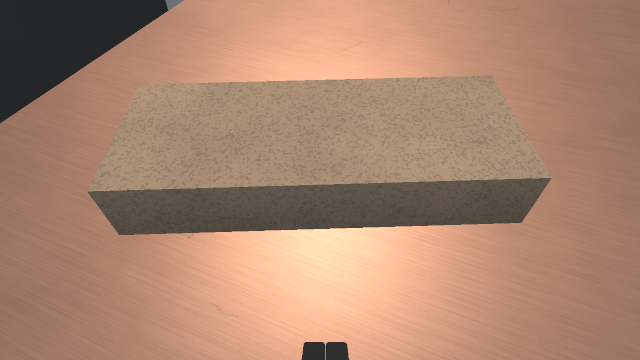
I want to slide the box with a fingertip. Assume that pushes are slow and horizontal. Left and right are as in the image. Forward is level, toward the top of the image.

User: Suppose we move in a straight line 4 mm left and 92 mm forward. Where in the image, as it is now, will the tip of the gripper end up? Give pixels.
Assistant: (316, 161)

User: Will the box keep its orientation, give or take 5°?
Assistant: Yes

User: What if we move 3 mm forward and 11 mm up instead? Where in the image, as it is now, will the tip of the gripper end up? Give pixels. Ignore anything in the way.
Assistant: (325, 337)

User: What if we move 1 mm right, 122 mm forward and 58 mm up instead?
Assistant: (324, 19)
